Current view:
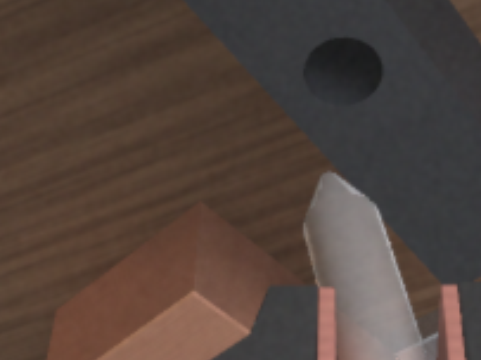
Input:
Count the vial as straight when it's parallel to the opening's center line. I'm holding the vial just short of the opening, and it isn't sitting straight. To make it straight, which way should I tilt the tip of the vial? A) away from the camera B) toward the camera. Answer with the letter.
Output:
A

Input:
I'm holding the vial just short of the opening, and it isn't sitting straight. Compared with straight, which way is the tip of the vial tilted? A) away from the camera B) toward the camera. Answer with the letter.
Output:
B

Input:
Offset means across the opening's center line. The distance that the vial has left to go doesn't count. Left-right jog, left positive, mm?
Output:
-3 mm

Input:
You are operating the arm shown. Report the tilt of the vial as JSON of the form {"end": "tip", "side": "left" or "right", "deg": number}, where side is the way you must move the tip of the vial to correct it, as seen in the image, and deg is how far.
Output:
{"end": "tip", "side": "right", "deg": 8}

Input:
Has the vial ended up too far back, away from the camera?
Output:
Yes

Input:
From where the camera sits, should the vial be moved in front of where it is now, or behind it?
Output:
in front

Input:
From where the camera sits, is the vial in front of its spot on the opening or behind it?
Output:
behind
